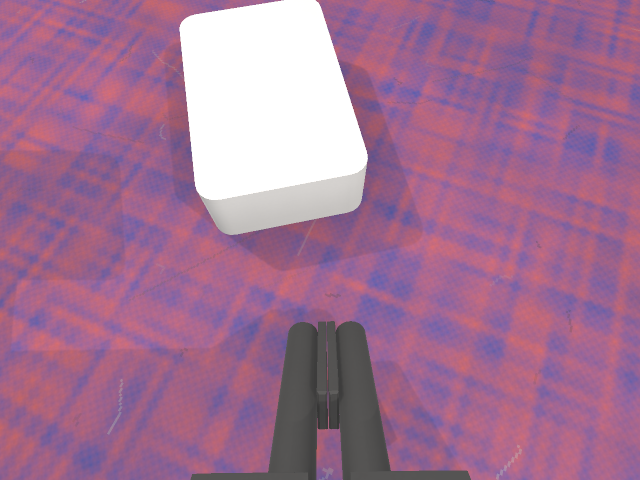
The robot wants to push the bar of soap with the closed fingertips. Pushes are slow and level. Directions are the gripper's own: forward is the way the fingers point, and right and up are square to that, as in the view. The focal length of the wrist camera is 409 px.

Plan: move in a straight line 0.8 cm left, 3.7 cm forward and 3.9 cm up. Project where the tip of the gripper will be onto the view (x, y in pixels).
(299, 178)

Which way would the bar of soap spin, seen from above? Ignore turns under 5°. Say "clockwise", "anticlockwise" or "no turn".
no turn

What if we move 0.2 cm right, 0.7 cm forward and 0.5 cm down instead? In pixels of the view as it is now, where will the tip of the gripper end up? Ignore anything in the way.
(334, 337)

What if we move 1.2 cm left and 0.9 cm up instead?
(283, 310)
